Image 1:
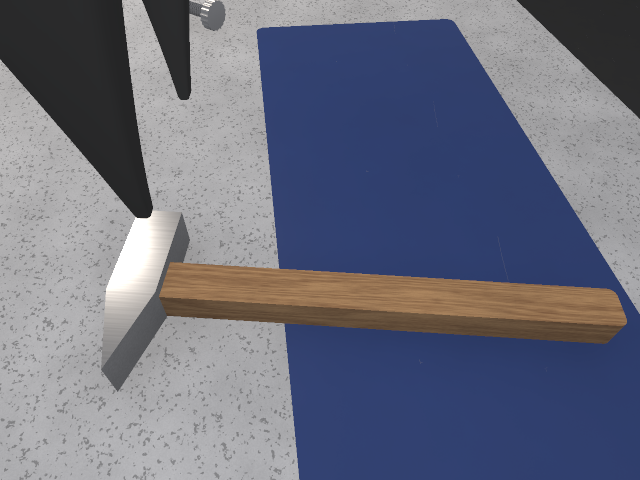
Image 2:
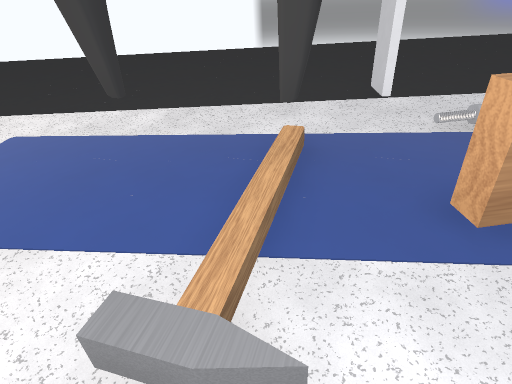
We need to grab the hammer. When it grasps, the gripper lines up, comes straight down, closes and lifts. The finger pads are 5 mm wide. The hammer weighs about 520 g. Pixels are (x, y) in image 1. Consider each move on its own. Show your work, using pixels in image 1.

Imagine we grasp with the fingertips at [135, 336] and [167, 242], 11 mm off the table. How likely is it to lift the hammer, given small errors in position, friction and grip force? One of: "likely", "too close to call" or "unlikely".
Way in: a finger hits the hammer at [162, 221].
Answer: unlikely

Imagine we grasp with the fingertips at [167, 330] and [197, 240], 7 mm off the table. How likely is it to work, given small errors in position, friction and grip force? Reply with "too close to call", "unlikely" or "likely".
Way in: clear.
The fingers overlap it by 13 mm from their tips.
Width at the pads: 23 mm
Once gripped, the pads press on it head-on.
Weight: about 520 g
Center of mass: [179, 282], 2 mm horizontally from the middle of where it's gripped
The pads can hold that.
Answer: likely

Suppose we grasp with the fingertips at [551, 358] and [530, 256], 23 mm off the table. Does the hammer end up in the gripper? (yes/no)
Way in: clear.
Between the pads: nothing. They close 3 mm short of it.
Answer: no

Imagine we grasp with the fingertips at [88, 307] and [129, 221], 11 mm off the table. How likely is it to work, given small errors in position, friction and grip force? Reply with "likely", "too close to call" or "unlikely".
Way in: clear.
Between the pads: nothing. They close 9 mm to the side of it.
Answer: unlikely

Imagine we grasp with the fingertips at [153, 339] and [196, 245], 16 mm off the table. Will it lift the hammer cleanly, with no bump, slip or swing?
Way in: clear.
The fingers overlap it by 4 mm from their tips.
Width at the pads: 23 mm
Once gripped, the pads press on it about 5° from head-on.
Weight: about 520 g
Center of mass: [179, 282], 4 mm horizontally from the middle of where it's gripped
The pads can hold that.
Answer: Yes.

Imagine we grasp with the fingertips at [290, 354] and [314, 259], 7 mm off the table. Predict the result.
Way in: clear.
The fingers overlap it by 13 mm from their tips.
Width at the pads: 23 mm
Once gripped, the pads press on it about 5° from head-on.
Weight: about 520 g
Center of mass: [179, 282], 72 mm horizontally from the middle of where it's gripped
That's more twist than the pads can resist.
Answer: It swings in the fingers, since they grip too far from its center of mass.

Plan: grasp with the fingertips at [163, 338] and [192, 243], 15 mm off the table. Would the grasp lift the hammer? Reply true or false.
Way in: clear.
The fingers overlap it by 5 mm from their tips.
Width at the pads: 23 mm
Once gripped, the pads press on it head-on.
Weight: about 520 g
Center of mass: [179, 282], 4 mm horizontally from the middle of where it's gripped
The pads can hold that.
Answer: true

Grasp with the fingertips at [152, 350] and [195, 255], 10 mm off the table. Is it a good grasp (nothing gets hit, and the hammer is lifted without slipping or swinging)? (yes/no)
Way in: clear.
The fingers overlap it by 10 mm from their tips.
Width at the pads: 24 mm
Once gripped, the pads press on it about 5° from head-on.
Weight: about 520 g
Center of mass: [179, 282], 2 mm horizontally from the middle of where it's gripped
The pads can hold that.
Answer: yes
